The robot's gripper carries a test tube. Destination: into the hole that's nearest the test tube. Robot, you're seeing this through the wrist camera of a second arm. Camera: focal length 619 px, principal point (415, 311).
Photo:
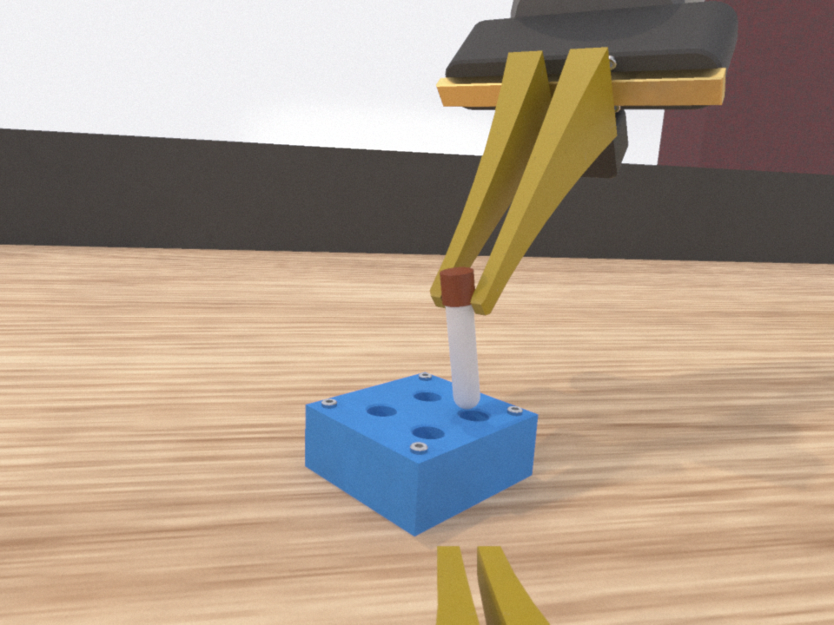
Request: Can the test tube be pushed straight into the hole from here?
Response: Not yet. Tilt the test tube's tail end 8.0° right and 4.7° away from the camera, pivoting on its tip. Move the test tube 2.3 mm right and 1.1 mm toward the camera. Then push it straight in.
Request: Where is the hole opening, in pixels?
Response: (474, 414)
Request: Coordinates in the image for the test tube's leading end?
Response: (467, 407)
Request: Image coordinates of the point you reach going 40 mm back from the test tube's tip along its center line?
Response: (458, 289)
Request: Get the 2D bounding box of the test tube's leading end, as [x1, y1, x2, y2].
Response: [461, 404, 473, 410]
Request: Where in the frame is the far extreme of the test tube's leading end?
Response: (467, 404)
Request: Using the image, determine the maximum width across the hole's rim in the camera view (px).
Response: 30 px
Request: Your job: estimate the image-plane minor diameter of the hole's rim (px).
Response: 12 px
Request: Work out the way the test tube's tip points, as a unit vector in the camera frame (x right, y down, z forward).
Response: [0.10, 0.95, 0.29]
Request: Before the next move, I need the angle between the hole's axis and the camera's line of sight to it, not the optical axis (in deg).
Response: 67.8°
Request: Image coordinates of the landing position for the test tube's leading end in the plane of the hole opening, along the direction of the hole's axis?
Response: (467, 412)
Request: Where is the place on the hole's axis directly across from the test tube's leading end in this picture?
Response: (474, 409)
